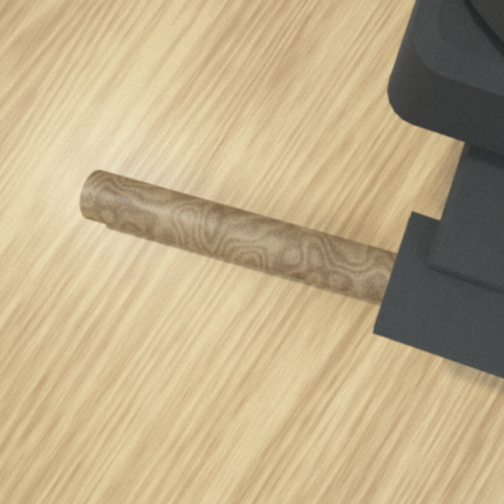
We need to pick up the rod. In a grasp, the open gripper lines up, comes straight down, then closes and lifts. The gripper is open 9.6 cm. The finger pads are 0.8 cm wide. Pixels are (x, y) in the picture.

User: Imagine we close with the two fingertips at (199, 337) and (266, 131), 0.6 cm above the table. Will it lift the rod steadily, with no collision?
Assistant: Yes.
